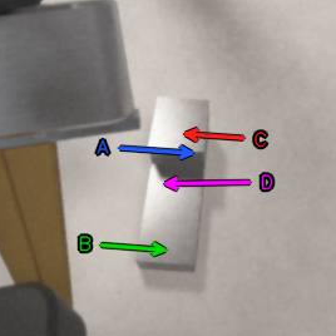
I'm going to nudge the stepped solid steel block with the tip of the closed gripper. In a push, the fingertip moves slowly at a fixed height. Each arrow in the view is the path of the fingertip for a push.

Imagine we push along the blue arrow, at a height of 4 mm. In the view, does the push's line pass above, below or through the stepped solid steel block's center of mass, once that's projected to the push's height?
Above it

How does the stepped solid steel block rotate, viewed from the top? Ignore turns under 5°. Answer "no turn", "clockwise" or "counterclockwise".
clockwise
